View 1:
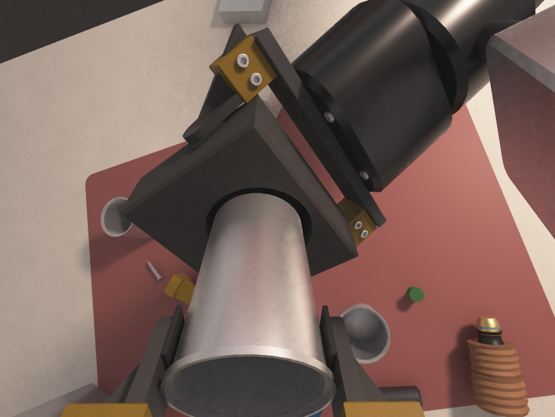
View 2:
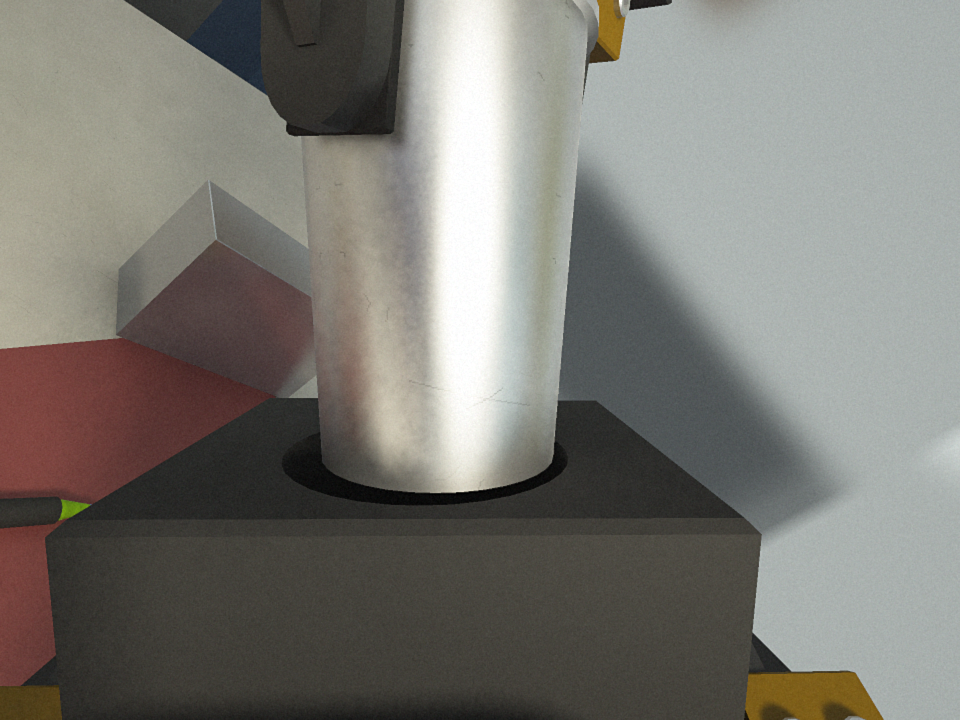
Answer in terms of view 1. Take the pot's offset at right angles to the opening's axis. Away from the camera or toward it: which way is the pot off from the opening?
toward
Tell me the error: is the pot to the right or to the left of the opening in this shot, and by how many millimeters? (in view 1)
To the left, 0.7 millimeters
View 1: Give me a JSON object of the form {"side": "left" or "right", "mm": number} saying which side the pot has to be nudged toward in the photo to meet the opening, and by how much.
{"side": "right", "mm": 0.7}
